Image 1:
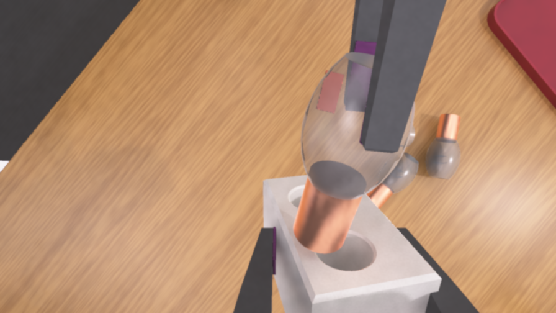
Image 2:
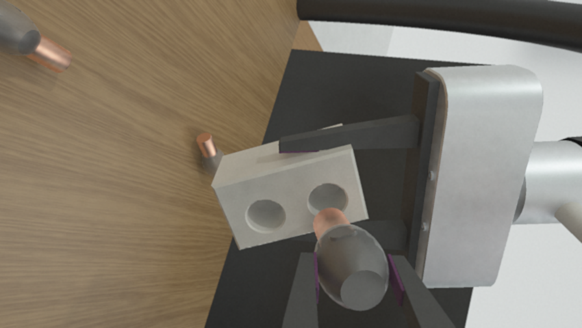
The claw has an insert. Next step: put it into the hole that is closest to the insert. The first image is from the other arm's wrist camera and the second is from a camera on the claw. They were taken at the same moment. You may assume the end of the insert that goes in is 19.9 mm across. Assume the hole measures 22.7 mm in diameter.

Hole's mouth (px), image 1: (344, 248)
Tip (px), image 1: (318, 234)
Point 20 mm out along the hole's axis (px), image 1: (349, 205)
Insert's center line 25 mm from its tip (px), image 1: (336, 181)
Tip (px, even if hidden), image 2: (329, 223)
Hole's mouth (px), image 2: (327, 201)
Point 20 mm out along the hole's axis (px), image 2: (331, 220)
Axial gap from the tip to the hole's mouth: 6.9 mm
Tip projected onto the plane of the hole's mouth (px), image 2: (328, 216)
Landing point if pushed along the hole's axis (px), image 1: (317, 248)
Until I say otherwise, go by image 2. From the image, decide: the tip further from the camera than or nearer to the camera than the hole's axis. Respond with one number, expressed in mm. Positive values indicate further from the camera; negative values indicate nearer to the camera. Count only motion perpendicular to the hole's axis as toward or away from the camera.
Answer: 10.6
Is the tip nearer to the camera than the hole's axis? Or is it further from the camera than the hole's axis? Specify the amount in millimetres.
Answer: Further, 10.6 mm
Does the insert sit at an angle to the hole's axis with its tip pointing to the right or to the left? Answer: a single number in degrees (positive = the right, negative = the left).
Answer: -7.2
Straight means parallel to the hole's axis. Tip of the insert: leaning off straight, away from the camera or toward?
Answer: Away
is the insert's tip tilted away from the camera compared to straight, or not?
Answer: yes
